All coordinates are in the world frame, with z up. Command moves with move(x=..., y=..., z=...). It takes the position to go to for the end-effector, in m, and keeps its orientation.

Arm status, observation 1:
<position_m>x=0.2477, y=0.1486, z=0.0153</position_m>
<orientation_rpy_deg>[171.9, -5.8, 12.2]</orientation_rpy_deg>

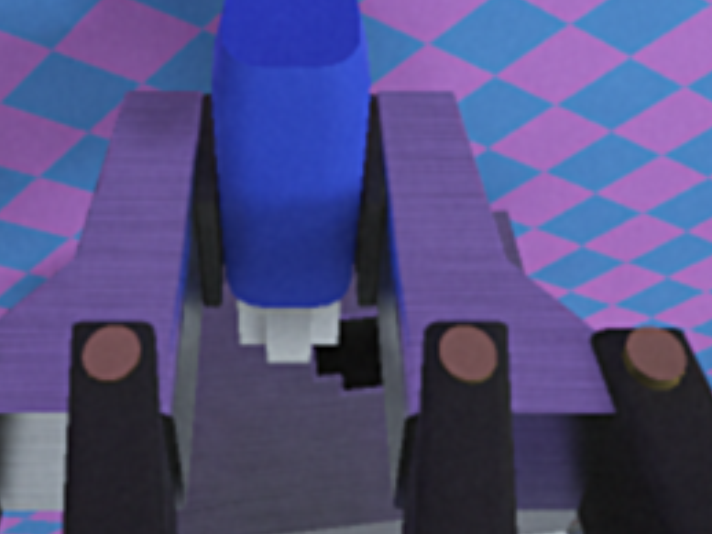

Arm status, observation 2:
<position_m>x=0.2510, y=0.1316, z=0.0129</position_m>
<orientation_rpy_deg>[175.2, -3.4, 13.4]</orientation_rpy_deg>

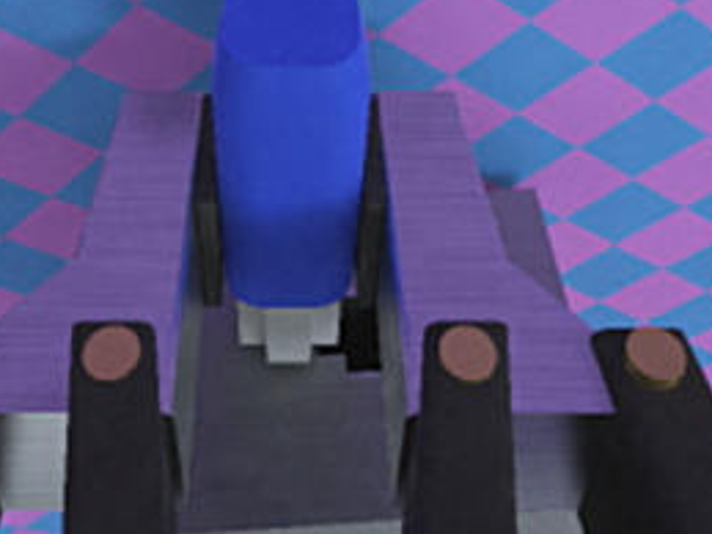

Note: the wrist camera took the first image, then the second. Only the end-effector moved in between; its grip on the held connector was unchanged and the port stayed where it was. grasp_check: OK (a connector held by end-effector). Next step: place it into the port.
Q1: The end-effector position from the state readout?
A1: x=0.2510, y=0.1316, z=0.0129

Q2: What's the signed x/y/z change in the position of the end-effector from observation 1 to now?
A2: x=0.0033, y=-0.0170, z=-0.0024

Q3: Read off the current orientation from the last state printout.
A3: [175.2, -3.4, 13.4]

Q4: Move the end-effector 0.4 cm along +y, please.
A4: move(x=0.2510, y=0.1356, z=0.0129)
